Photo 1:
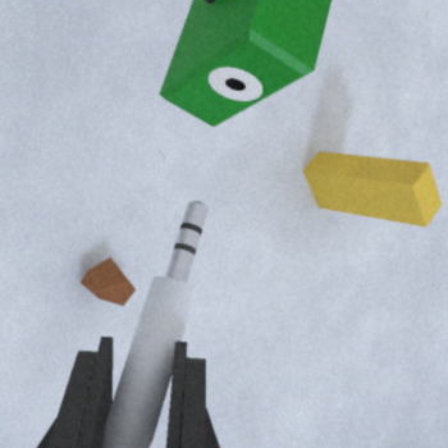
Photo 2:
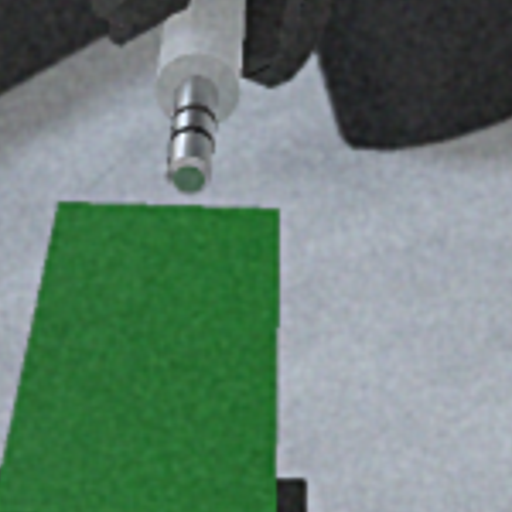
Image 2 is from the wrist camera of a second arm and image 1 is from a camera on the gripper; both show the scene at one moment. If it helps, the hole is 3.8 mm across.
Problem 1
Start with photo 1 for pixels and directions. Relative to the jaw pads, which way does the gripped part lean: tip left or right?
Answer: Right
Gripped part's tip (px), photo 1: [198, 204]
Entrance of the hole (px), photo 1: [235, 84]
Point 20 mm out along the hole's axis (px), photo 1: [205, 184]
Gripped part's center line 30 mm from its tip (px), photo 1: [142, 390]
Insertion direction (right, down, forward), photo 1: [0.27, -0.87, 0.42]
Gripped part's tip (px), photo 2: [188, 179]
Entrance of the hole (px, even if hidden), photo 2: [169, 370]
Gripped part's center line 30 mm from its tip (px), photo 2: [205, 6]
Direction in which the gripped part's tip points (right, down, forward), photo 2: [-0.04, 0.48, -0.88]
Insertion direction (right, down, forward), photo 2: [-0.04, 0.48, -0.88]
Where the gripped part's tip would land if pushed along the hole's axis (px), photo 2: [169, 370]
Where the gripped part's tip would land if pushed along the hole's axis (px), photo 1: [235, 84]
